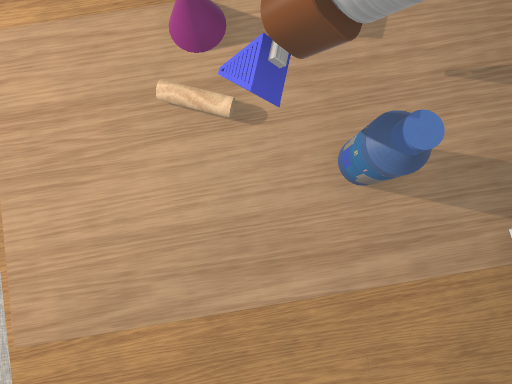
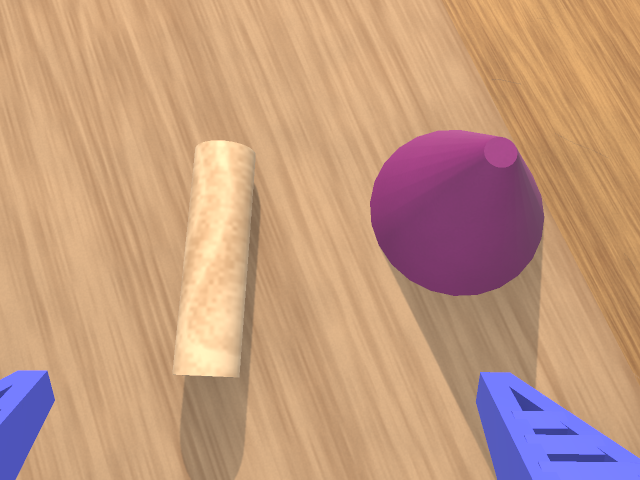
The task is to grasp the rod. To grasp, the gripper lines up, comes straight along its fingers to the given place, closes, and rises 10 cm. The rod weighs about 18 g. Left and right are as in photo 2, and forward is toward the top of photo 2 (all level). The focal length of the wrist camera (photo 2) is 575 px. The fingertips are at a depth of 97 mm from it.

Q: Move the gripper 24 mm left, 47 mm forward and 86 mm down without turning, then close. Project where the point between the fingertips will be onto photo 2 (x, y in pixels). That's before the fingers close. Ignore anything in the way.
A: [220, 240]

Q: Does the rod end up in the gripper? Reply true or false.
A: false
